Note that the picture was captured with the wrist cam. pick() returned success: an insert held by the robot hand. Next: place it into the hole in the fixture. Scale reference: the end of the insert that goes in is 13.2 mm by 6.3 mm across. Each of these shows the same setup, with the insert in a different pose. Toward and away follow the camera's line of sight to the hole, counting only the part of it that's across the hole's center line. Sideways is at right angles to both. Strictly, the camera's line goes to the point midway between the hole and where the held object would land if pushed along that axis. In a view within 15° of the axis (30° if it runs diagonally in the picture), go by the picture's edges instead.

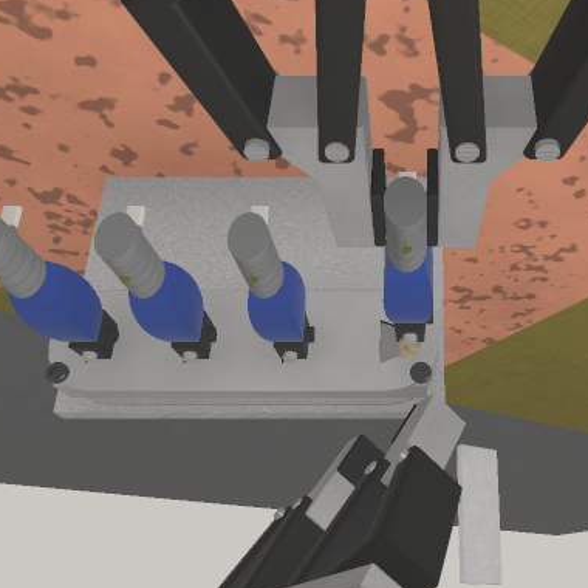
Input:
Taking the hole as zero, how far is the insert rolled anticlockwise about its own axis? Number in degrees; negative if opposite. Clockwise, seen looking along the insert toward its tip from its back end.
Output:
0
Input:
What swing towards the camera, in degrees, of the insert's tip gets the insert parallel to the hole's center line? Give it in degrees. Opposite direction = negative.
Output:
0
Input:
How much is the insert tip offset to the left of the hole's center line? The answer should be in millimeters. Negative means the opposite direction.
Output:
-6.2
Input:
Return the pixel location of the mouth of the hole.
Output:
(392, 341)

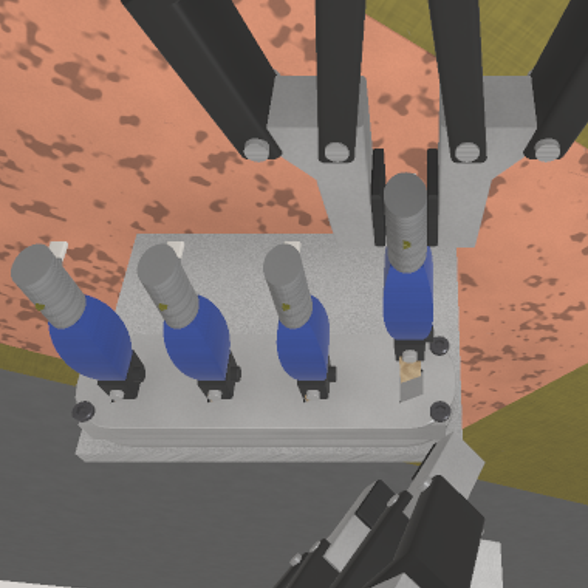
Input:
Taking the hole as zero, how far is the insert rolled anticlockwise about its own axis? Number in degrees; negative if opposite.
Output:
0
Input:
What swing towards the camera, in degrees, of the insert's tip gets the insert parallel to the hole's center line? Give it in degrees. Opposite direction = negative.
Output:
0
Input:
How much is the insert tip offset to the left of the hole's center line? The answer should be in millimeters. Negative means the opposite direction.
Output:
0.0
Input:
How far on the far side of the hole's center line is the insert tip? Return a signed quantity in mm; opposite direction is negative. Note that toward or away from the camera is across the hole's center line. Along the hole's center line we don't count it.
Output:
0.0
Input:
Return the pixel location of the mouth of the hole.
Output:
(411, 381)

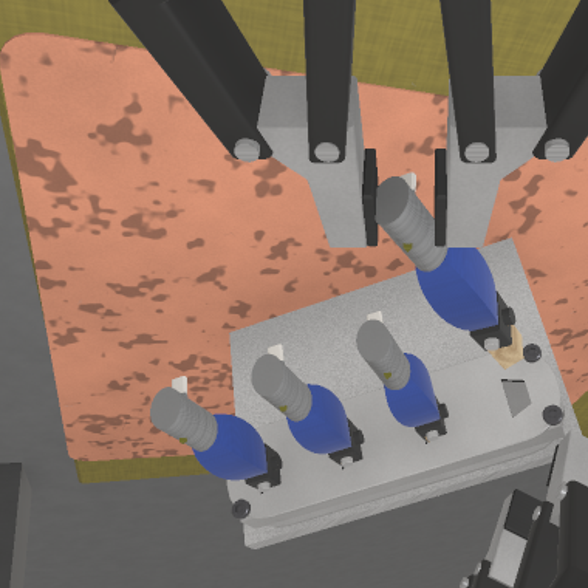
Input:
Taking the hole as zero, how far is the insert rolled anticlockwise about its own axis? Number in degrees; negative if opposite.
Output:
-12
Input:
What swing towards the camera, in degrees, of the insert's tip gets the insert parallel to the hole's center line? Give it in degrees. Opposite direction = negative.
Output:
-4
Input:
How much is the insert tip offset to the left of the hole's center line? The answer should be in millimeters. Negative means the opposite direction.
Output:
-3.8
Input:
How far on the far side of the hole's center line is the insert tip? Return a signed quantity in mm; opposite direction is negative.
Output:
1.8
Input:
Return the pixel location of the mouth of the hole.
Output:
(517, 395)

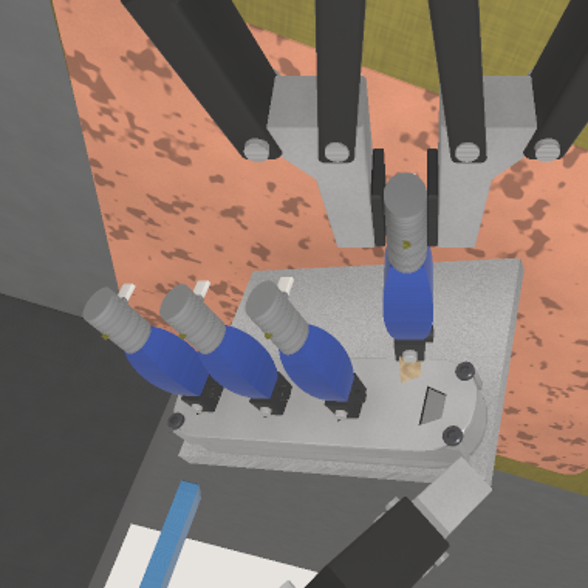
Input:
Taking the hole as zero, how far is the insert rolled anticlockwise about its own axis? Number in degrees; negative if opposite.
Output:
11
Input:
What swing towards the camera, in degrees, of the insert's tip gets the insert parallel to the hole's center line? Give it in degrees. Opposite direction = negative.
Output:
13
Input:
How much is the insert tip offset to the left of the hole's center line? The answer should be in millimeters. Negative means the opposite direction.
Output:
-1.3
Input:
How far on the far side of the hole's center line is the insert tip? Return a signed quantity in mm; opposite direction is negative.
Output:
1.8
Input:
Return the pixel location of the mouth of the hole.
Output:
(433, 405)

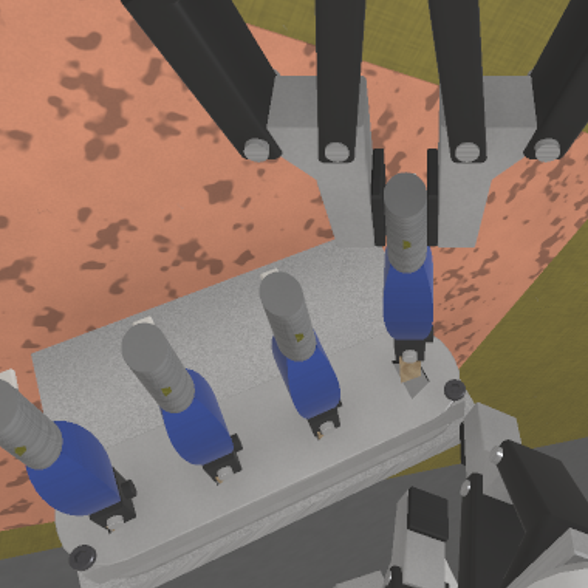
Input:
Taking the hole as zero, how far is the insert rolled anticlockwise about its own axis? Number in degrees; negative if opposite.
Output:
-26
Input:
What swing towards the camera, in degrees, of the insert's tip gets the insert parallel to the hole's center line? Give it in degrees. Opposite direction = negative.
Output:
1
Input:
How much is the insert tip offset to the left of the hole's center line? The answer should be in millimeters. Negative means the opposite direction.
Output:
0.3
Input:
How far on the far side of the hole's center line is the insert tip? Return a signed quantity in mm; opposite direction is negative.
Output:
2.3
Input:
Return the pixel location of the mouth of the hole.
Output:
(412, 375)

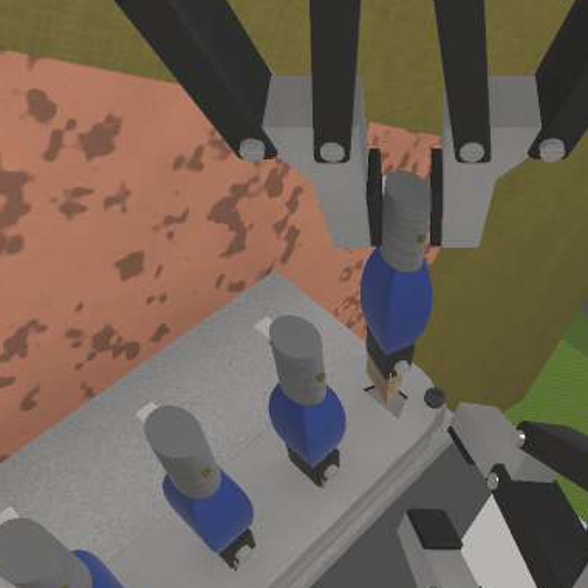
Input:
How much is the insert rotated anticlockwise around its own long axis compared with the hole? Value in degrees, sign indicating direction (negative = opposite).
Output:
-18
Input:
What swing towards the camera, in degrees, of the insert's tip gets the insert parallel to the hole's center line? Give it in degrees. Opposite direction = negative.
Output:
-2
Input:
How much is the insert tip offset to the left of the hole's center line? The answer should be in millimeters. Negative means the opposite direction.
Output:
1.4
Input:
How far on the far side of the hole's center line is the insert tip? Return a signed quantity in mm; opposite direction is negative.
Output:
1.3
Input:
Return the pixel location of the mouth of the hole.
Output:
(388, 396)

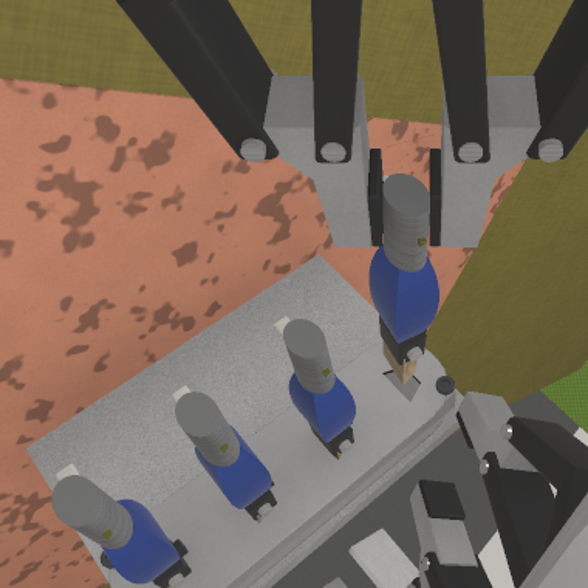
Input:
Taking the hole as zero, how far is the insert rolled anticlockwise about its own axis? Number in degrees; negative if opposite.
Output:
-12
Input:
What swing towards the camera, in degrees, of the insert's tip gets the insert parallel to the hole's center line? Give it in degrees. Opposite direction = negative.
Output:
0
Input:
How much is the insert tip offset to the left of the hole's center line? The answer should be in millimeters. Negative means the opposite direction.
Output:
0.7
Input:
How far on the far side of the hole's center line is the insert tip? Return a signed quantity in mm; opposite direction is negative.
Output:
-6.4
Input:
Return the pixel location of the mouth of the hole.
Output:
(404, 381)

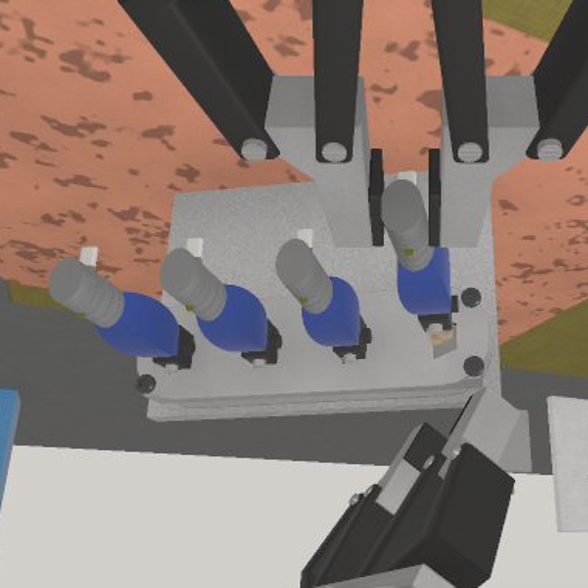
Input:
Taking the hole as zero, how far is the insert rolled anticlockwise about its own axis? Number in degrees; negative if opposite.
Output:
0
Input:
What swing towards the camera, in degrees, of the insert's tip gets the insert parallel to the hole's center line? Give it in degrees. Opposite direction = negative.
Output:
0
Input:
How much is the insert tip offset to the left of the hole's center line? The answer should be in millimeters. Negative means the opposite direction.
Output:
-0.3
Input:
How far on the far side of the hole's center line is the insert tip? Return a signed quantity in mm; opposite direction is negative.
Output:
0.4
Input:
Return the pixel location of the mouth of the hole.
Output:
(445, 336)
